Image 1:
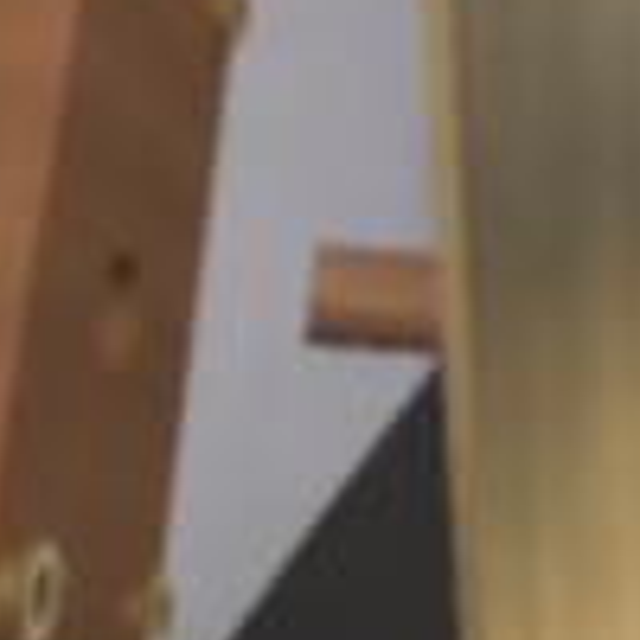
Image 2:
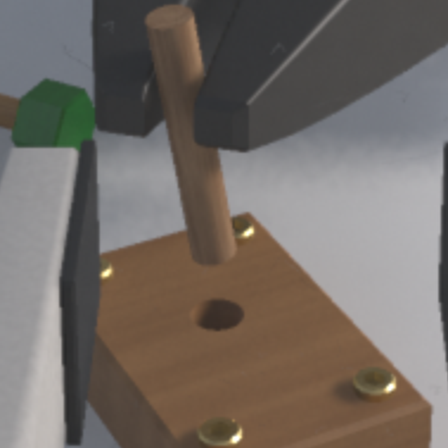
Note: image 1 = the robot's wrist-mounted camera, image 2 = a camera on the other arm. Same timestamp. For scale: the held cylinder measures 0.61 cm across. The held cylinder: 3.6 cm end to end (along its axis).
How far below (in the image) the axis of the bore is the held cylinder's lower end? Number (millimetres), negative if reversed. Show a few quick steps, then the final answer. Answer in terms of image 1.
Tip at (312, 294), bore at (120, 314)
Gap along the axis ≈ 11.3 mm
Pushed straight in, it lands at (130, 293)
Its miss has a component of 21.4 px up in the image
Scale that way ≈ 16.94 px/mm
Offset = 21.4 / 16.94 = 1.3 mm
Answer: -1.3
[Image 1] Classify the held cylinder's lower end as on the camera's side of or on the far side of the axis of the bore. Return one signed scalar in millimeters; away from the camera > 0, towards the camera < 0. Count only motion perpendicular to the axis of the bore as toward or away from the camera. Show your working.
Image 1: tip at (312, 294), bore at (120, 314)
Image 2: tip at (214, 251), bore at (217, 314)
Let g be the gap along the axis, d the offset away from image 1's camera, and s the offset downward in image 1
s ≈ -1.3 mm
In image 1 it looks 11.3 mm out along the axis: 0.95 g + 0.31 d = 11.3
In image 2 it looks -0.4 mm across the axis (right is positive): -0.79 d - 0.61 s = -0.4
Solving: g = 11.4 mm, d = 1.5 mm
Answer: 1.5
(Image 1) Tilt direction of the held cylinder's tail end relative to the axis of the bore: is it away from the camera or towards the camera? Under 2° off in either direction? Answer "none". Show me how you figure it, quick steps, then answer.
If it were straight, the held cylinder would be seen about 78° from end-on
It's seen about 86° from end-on
Its tail end leans 86 - 78 = 8° away from the camera, so its tip points towards the camera
Answer: away
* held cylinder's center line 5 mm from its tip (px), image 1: (394, 300)
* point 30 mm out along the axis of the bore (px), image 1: (611, 317)
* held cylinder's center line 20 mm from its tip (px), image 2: (189, 125)
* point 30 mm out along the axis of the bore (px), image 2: (216, 122)
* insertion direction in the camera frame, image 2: [0.00, 0.92, 0.38]
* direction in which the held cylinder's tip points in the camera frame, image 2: [0.15, 0.90, 0.41]
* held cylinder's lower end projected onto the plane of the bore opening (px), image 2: (214, 323)
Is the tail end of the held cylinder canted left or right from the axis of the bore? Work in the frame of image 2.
left
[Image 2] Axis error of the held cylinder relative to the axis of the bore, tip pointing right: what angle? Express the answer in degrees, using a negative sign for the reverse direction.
9
